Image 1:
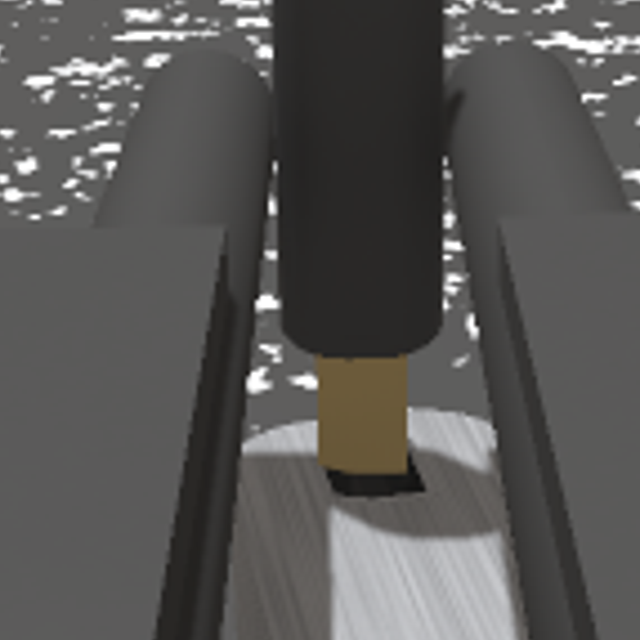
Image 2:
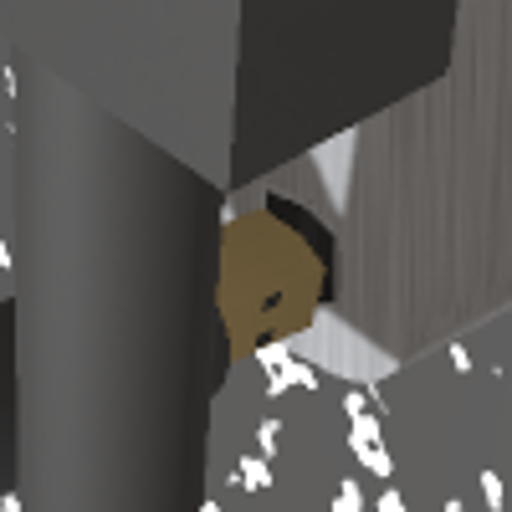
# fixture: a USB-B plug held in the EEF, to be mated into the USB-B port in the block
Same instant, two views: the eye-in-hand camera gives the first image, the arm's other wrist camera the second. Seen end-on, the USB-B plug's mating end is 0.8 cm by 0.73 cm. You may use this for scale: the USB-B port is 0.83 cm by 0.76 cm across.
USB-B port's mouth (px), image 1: (371, 472)
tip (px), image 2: (288, 272)
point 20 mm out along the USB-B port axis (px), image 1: (369, 262)

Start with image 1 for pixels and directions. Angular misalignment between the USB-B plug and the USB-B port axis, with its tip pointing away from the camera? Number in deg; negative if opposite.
3
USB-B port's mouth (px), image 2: (300, 252)
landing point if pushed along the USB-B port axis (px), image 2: (306, 263)

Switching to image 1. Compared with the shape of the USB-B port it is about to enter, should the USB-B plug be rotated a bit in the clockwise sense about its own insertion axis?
No

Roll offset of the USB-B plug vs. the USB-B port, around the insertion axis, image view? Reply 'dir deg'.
cw 11
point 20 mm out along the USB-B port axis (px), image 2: (106, 345)
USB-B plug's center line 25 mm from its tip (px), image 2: (37, 380)

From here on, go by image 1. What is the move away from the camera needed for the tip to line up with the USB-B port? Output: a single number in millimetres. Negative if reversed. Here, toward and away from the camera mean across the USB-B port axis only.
-1
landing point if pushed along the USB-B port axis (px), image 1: (362, 468)
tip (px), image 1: (362, 448)
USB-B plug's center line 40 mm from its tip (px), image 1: (358, 7)

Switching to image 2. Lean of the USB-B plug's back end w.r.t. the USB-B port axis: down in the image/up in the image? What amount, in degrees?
up, 2°

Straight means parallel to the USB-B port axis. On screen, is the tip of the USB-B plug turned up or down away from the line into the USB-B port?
down
